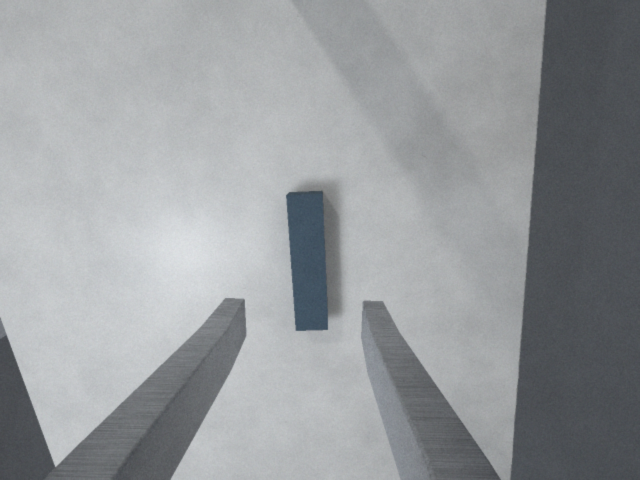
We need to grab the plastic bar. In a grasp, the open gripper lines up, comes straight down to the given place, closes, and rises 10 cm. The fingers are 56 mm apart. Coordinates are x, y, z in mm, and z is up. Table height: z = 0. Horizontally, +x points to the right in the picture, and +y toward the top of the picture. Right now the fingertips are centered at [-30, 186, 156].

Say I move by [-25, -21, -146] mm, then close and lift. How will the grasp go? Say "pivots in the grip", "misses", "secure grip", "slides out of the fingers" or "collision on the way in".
collision on the way in

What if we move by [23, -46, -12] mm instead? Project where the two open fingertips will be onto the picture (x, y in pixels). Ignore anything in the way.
[297, 382] and [399, 384]

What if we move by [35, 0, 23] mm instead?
[316, 345] and [452, 348]
